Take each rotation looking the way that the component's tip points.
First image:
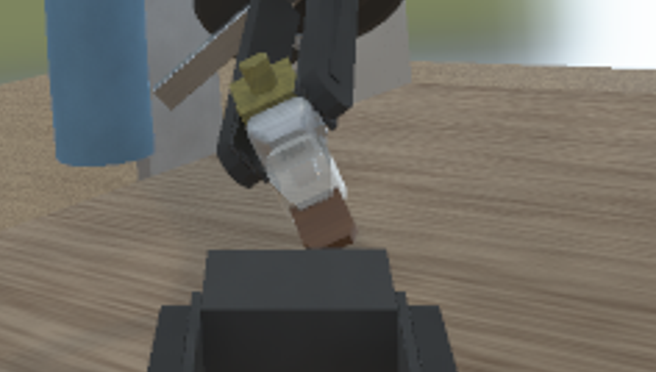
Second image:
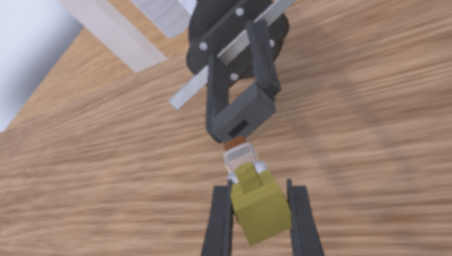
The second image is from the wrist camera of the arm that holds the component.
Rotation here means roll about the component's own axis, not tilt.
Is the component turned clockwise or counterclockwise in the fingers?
Counterclockwise

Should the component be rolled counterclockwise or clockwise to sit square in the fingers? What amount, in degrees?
Clockwise, 21 degrees
